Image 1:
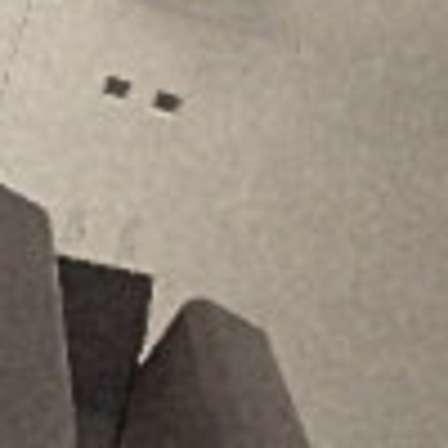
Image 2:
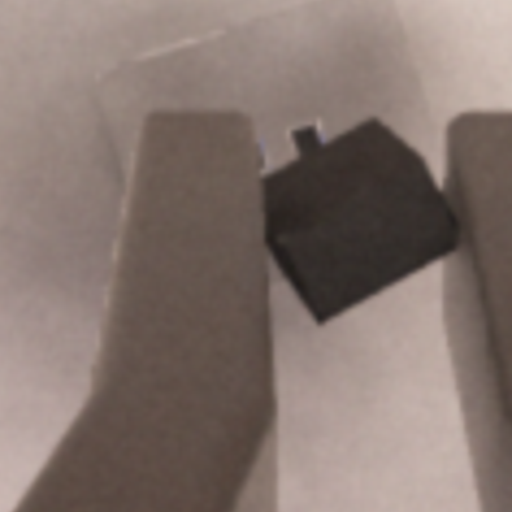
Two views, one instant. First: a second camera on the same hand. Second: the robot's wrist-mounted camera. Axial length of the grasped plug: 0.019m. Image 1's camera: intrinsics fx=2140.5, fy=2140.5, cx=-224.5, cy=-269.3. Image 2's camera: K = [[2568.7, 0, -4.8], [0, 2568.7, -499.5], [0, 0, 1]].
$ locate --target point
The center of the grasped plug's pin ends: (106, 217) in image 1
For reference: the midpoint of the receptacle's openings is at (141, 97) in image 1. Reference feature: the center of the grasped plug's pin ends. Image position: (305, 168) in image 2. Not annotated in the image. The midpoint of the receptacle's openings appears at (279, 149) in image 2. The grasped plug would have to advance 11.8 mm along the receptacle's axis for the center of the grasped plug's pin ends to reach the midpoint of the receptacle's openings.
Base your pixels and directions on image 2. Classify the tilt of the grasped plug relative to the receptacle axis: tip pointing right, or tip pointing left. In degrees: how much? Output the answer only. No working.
left, 5°
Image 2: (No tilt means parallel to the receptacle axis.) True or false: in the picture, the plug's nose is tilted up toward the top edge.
False
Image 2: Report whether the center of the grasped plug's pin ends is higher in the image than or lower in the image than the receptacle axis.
higher
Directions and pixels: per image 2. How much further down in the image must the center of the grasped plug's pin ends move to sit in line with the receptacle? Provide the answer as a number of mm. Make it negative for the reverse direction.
1.3
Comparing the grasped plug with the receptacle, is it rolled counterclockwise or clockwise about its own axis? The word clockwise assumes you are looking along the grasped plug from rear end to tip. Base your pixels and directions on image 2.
counterclockwise
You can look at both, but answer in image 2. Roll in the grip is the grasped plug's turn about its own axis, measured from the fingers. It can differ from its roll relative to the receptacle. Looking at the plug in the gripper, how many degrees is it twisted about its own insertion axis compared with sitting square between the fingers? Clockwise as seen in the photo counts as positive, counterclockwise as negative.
-27°
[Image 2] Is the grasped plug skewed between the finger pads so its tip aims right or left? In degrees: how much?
left, 6°
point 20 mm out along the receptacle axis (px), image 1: (114, 298)
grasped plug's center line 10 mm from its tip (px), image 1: (76, 322)
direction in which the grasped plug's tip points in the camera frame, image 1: [0.31, -0.44, 0.84]
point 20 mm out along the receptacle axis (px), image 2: (306, 228)
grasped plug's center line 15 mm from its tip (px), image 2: (355, 223)
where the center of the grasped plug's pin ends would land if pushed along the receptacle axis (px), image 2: (289, 126)
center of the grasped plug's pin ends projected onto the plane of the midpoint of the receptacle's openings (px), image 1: (123, 105)
